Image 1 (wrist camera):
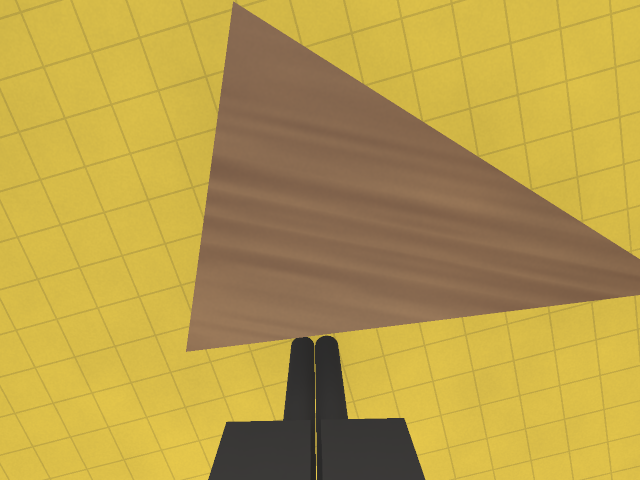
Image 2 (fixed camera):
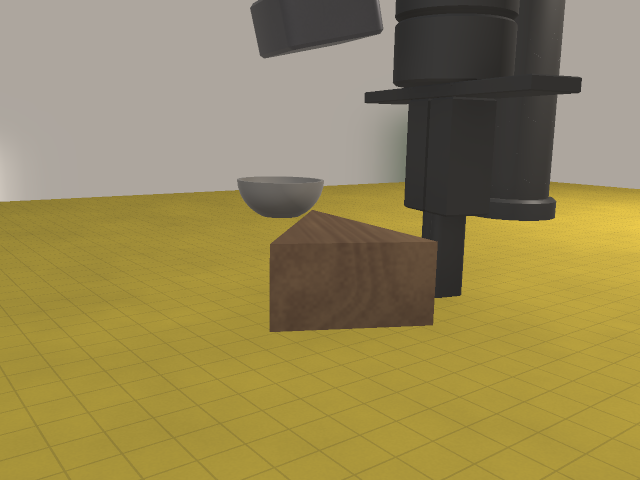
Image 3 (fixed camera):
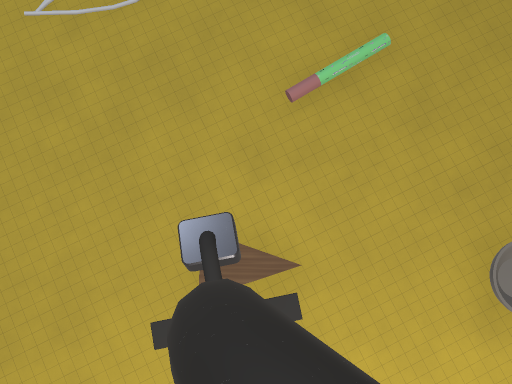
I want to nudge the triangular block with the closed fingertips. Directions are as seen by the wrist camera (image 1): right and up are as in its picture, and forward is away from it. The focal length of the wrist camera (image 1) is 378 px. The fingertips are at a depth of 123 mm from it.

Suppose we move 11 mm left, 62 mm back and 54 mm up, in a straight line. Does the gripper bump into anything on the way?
Yes.

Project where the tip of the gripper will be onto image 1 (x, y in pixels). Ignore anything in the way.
(238, 146)

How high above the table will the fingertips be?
53 mm

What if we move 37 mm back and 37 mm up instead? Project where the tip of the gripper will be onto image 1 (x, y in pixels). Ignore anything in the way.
(312, 250)

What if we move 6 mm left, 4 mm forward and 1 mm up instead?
(297, 353)

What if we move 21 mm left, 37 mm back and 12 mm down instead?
(221, 466)
